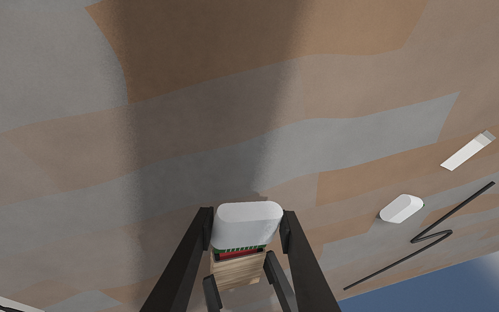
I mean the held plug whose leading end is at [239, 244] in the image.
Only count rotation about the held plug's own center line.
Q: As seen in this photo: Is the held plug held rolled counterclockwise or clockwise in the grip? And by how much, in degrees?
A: 18° counterclockwise
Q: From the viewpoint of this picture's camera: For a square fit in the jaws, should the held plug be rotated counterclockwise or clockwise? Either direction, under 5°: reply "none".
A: Clockwise
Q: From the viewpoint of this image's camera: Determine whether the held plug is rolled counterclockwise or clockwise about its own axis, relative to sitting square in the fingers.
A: Counterclockwise
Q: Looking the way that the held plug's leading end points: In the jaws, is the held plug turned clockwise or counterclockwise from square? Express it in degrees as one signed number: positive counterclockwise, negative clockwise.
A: 18
